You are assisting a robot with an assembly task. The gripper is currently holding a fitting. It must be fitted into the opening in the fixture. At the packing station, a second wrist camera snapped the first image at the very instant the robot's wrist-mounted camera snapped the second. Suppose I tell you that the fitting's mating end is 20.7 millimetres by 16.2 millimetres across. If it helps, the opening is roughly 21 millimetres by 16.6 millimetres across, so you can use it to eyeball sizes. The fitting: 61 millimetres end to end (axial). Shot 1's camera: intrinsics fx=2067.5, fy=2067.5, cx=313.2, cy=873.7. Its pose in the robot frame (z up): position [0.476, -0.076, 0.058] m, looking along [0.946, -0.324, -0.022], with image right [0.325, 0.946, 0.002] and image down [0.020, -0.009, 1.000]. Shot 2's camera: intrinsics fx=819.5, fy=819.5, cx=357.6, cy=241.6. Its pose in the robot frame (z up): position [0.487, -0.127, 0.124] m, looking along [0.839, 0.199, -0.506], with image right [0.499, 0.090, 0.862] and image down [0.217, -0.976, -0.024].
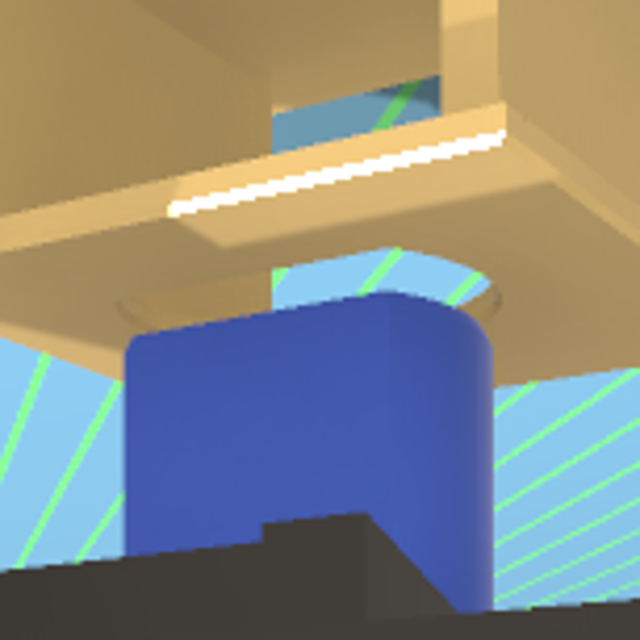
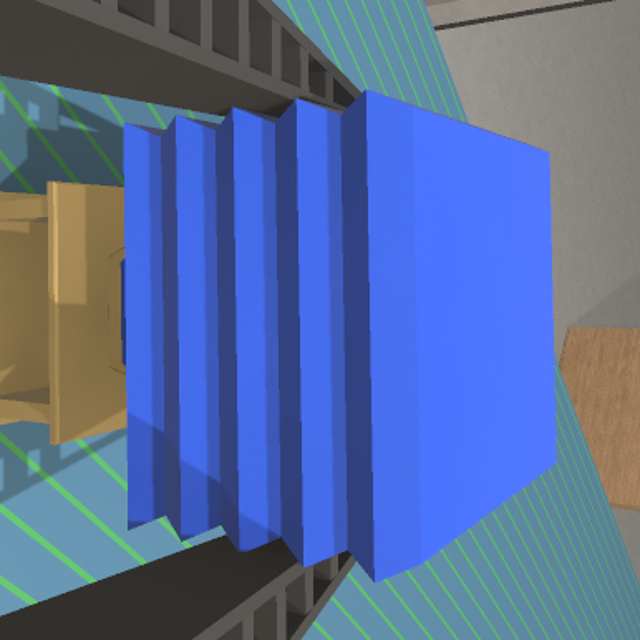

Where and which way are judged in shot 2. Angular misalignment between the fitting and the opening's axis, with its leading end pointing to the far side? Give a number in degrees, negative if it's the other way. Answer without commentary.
0
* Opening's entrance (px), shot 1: (308, 306)
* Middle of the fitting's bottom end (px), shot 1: (308, 339)
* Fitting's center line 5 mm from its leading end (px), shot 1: (308, 427)
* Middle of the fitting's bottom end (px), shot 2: (146, 309)
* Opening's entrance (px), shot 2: (138, 309)
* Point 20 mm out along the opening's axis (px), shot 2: (232, 311)
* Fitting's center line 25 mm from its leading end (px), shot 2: (268, 312)
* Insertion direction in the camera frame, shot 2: [-0.86, 0.02, 0.51]
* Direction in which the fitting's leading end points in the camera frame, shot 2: [-0.86, 0.02, 0.51]
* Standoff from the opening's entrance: 1.9 mm
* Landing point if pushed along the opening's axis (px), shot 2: (138, 309)
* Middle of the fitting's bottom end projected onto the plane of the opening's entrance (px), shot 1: (308, 306)
